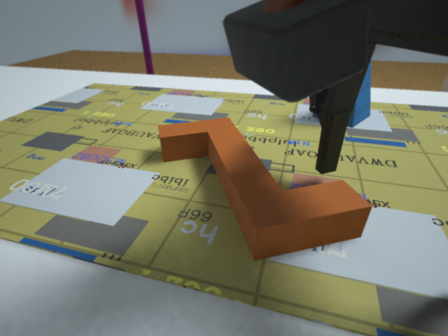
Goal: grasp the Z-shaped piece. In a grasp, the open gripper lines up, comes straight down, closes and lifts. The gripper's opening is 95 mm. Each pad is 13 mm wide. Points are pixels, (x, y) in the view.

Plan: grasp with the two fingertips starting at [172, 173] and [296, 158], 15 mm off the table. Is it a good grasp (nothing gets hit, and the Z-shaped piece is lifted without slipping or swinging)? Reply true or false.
true
